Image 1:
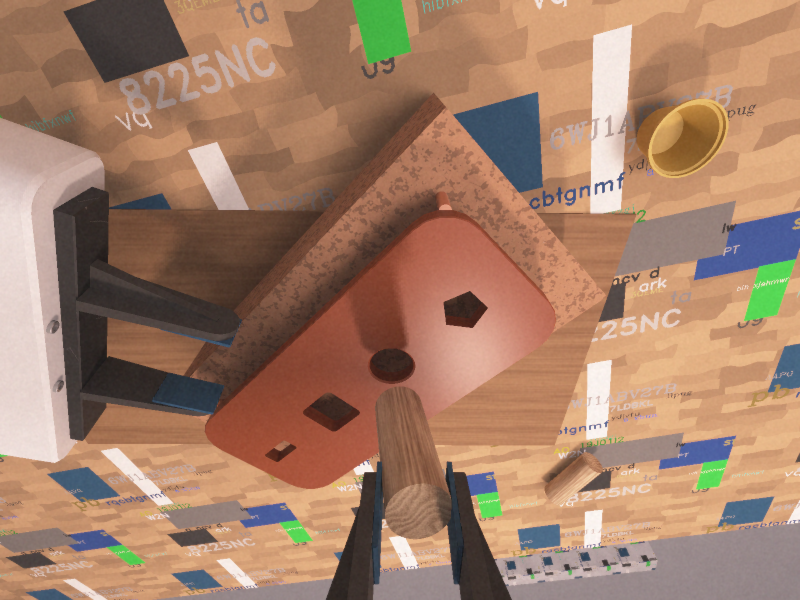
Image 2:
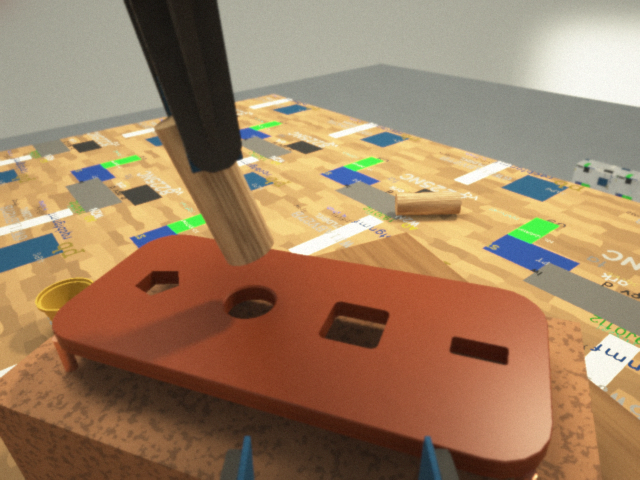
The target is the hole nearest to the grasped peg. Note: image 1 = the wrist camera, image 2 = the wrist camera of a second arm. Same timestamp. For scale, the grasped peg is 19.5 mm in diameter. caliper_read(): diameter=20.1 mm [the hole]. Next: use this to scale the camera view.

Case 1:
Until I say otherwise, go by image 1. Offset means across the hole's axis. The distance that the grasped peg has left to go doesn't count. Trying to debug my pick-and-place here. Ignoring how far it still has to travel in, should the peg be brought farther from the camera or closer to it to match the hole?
Closer

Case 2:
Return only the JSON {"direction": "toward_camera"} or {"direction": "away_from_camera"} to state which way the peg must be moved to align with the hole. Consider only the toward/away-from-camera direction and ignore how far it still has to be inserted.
{"direction": "toward_camera"}

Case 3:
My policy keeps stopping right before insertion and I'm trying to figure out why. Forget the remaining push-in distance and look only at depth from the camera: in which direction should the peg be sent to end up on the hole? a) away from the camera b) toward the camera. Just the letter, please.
b

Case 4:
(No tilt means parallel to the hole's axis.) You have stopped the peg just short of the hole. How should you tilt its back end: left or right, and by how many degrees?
Left, 6°

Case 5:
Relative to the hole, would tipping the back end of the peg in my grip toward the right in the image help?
No

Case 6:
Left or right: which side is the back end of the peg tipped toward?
Right

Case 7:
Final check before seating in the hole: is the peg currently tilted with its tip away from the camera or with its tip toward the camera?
It is tilted with its tip 16° away from the camera.

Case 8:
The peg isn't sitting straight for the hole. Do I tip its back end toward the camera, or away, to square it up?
Away

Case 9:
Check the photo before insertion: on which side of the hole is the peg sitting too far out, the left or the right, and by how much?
The right, 3.2 mm
